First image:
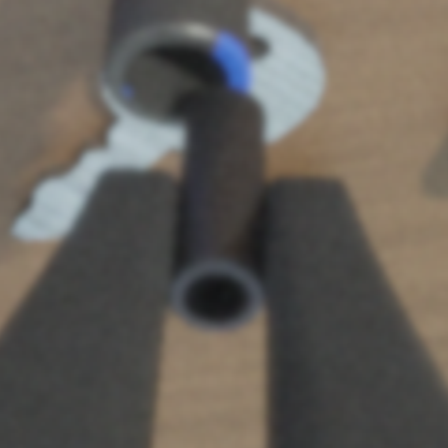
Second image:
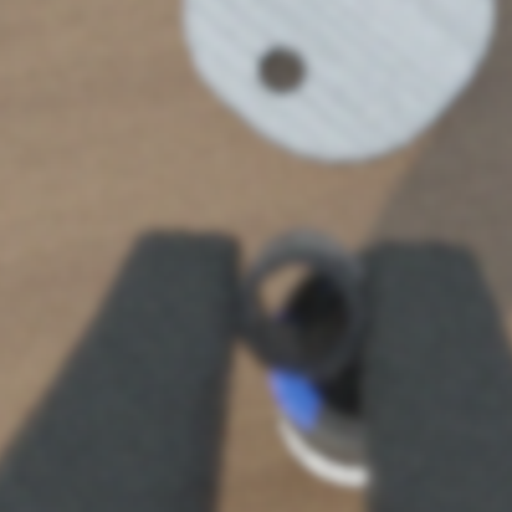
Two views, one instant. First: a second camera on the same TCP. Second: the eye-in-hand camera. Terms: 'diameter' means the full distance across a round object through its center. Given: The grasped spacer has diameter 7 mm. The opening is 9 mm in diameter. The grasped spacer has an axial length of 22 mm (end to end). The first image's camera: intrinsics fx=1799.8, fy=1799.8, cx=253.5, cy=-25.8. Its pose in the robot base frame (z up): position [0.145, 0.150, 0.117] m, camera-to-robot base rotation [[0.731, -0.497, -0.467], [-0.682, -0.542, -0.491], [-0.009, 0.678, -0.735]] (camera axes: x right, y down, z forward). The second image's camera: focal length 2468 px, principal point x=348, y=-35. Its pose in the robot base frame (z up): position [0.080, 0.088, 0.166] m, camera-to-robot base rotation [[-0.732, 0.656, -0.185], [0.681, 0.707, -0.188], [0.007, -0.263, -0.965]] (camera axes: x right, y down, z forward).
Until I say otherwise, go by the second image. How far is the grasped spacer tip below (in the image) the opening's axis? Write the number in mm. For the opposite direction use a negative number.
-3.7
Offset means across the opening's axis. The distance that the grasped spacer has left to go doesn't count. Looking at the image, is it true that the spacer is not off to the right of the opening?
Yes
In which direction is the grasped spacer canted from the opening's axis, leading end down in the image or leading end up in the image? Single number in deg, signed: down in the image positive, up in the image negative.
-11.7
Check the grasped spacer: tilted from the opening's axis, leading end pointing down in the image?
No
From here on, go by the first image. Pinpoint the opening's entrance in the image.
x=177, y=81
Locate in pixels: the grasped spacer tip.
x=225, y=119
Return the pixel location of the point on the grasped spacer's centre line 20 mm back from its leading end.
x=217, y=279
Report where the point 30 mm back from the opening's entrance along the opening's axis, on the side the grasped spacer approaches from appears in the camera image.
x=159, y=392
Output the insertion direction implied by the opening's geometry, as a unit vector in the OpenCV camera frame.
[0.01, -0.68, 0.74]
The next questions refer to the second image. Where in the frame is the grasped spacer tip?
x=303, y=285
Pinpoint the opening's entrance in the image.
x=368, y=347
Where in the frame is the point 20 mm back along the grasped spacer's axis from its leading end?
x=302, y=310
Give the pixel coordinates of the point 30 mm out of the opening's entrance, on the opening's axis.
x=377, y=278
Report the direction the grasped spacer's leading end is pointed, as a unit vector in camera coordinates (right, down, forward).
[-0.01, 0.06, 1.00]
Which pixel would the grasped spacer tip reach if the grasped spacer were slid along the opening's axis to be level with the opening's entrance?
x=303, y=287
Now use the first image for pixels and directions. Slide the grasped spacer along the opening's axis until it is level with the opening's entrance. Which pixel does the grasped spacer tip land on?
x=226, y=112
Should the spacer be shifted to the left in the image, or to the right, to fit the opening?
It should be shifted to the left.
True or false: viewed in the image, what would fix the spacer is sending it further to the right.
False
